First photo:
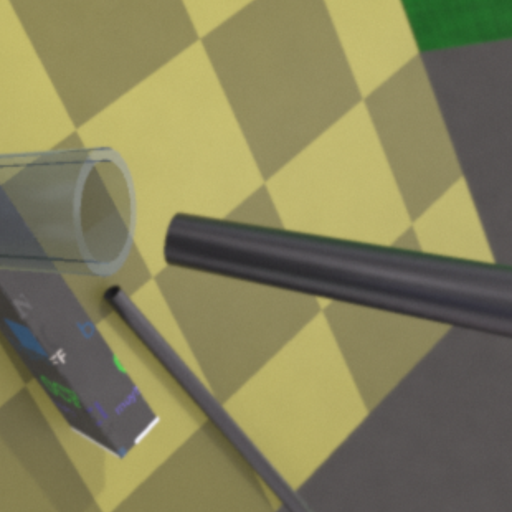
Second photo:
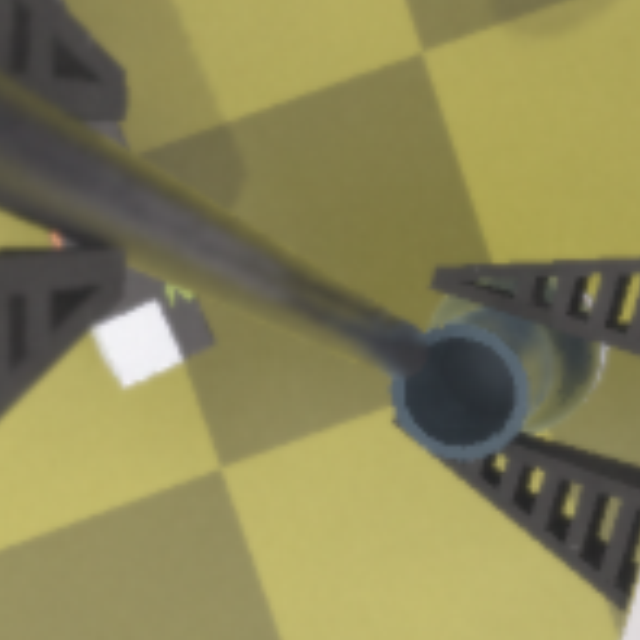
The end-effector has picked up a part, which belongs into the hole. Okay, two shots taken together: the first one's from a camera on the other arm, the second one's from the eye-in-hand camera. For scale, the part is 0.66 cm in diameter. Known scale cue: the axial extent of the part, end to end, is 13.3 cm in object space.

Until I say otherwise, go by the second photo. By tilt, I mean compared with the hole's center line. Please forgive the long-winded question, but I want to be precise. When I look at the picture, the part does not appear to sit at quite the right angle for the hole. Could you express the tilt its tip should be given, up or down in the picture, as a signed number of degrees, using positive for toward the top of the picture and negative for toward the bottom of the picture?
+10°

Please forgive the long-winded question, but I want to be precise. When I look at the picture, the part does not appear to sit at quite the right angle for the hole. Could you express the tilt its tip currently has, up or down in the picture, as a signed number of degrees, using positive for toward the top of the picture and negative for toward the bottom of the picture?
-10°

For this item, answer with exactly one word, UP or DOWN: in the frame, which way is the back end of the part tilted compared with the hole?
UP

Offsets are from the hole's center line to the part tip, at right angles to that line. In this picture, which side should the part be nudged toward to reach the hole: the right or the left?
It should be nudged toward the right.

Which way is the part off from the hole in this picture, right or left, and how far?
Left, 6 mm

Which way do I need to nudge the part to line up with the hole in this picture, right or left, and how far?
Right, 6 mm

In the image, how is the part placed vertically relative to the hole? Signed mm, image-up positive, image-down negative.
+5 mm

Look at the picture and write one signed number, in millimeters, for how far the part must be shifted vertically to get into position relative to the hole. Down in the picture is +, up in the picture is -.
+5 mm

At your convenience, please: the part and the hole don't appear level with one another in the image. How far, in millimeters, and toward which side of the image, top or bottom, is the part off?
Toward the top, 5 mm
